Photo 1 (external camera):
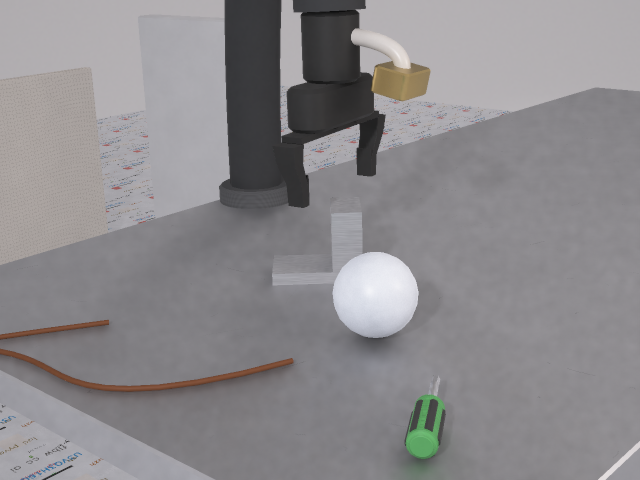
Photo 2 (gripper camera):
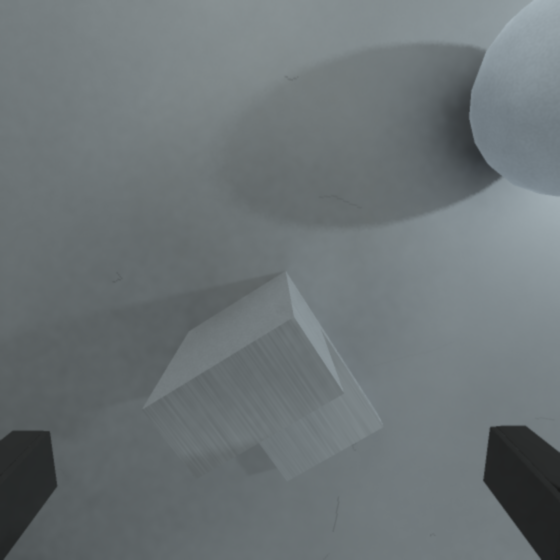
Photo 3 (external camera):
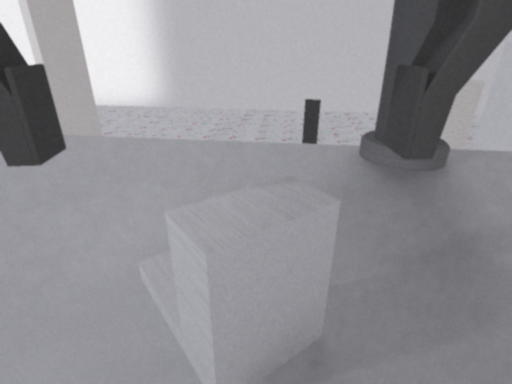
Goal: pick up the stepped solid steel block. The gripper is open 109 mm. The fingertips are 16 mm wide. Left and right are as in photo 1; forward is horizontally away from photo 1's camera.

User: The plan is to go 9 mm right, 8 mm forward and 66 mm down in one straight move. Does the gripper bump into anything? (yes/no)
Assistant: no
